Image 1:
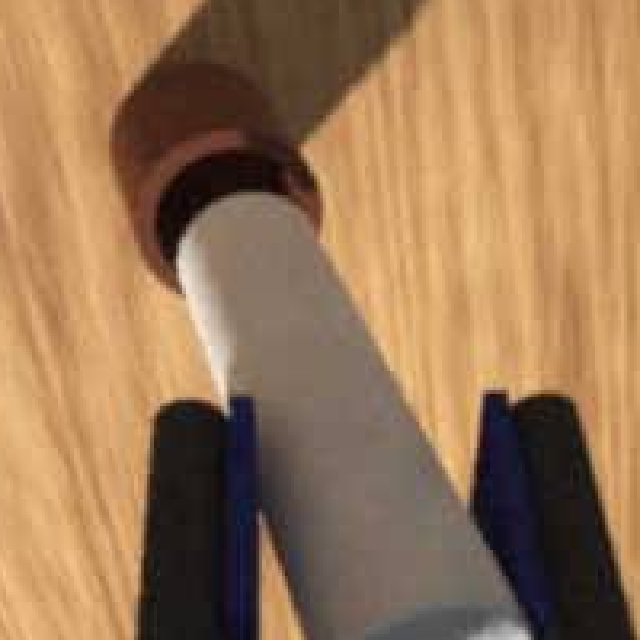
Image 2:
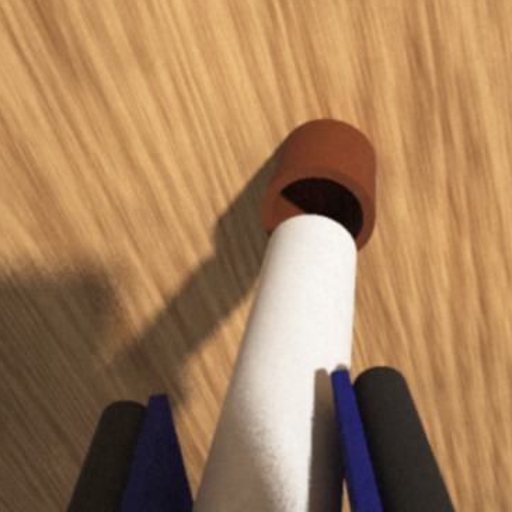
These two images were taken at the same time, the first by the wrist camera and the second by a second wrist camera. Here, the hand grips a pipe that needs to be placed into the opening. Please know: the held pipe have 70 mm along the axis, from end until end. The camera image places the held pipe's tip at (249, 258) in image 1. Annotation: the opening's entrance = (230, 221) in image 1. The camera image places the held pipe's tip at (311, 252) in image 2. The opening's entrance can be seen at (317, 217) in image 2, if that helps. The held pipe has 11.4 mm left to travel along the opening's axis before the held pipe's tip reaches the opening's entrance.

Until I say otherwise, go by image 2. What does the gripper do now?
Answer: It's lined up and straight, so guide it straight in.
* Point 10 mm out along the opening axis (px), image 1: (247, 258)
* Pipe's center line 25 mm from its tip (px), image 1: (299, 371)
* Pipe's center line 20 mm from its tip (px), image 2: (299, 326)
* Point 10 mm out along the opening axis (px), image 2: (312, 245)
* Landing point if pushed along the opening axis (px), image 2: (317, 219)
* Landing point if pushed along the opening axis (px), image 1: (230, 216)
